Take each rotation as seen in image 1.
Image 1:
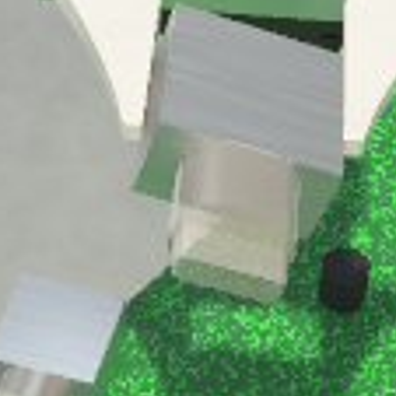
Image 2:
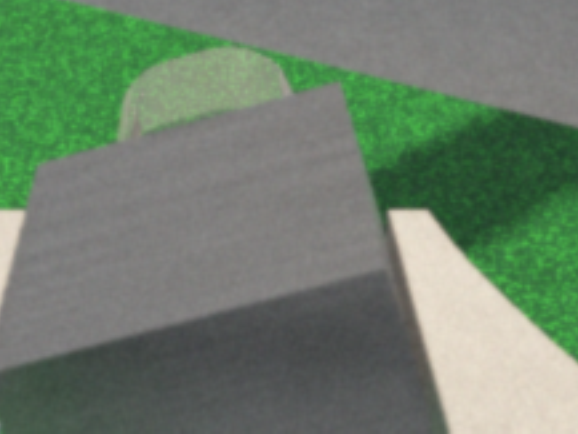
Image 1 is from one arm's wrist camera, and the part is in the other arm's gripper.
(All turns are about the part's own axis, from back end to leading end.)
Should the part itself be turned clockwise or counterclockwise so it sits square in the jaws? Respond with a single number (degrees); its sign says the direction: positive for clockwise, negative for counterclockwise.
-17
